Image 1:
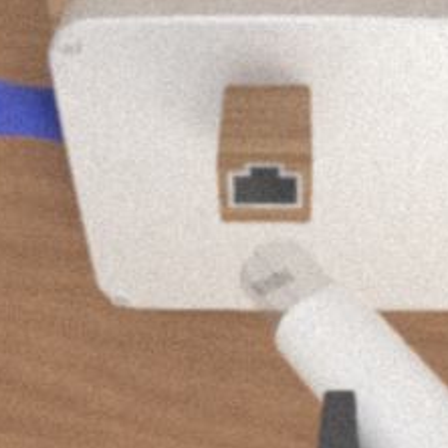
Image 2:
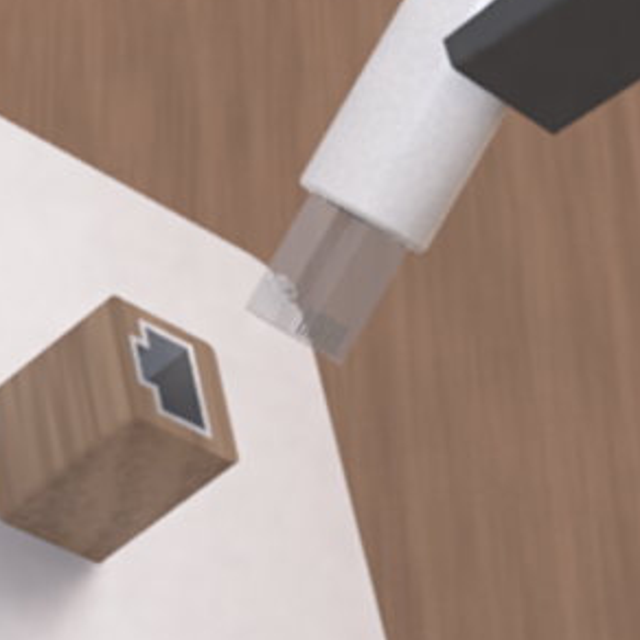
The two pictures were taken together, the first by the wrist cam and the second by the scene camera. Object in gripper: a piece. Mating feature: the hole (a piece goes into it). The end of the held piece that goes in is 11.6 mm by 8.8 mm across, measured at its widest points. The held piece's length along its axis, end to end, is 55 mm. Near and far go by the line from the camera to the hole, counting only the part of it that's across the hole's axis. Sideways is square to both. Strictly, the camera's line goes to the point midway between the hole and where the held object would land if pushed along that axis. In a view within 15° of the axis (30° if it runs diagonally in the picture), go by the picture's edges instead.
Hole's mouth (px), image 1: (265, 190)
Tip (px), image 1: (266, 262)
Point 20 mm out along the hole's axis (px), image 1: (262, 268)
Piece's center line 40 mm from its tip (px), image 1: (405, 419)
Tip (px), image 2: (292, 336)
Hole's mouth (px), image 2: (175, 378)
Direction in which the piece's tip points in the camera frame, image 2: [-0.50, 0.86, 0.09]
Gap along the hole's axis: 0.012 m
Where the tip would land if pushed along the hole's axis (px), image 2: (214, 395)
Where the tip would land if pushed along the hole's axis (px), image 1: (268, 215)

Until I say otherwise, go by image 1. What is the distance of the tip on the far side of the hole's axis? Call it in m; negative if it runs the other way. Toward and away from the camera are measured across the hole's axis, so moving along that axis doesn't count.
0.006

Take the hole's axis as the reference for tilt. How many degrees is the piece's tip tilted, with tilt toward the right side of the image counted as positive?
-34°

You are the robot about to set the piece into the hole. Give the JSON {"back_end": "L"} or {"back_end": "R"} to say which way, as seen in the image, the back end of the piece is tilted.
{"back_end": "R"}

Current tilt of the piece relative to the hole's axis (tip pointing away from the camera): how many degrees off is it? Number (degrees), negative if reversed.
0

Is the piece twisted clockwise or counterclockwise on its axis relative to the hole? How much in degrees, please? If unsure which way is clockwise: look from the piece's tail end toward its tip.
0°
